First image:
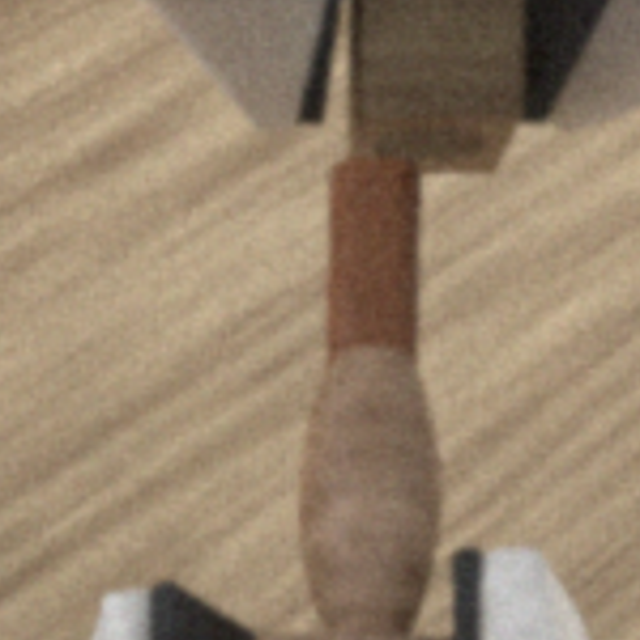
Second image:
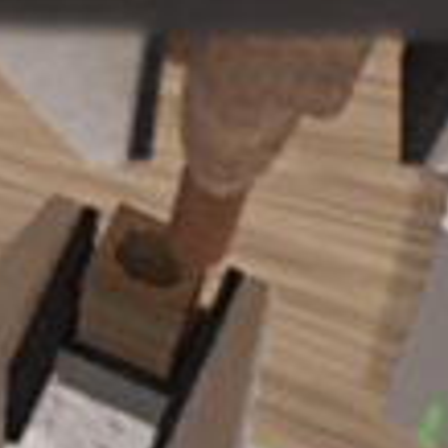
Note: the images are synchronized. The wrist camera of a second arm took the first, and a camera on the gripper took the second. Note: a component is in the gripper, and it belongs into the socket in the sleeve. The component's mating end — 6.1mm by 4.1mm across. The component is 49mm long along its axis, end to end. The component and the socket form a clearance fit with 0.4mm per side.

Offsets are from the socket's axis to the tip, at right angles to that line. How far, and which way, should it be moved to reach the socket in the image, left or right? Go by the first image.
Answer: 3.6 mm right

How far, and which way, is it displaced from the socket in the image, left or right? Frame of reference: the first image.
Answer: 3.6 mm left

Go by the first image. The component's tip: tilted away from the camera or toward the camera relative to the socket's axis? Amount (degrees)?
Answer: toward, 1°

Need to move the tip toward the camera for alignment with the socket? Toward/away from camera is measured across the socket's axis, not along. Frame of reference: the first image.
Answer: yes

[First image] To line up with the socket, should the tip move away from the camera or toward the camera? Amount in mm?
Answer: toward, 2.4 mm
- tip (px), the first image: [375, 169]
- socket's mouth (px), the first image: [431, 146]
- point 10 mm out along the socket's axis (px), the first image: [432, 301]
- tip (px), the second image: [195, 244]
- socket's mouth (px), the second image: [151, 258]
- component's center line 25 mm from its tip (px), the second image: [252, 67]
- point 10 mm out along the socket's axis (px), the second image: [163, 198]
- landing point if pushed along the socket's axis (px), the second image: [195, 245]
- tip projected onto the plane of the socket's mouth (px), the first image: [375, 166]
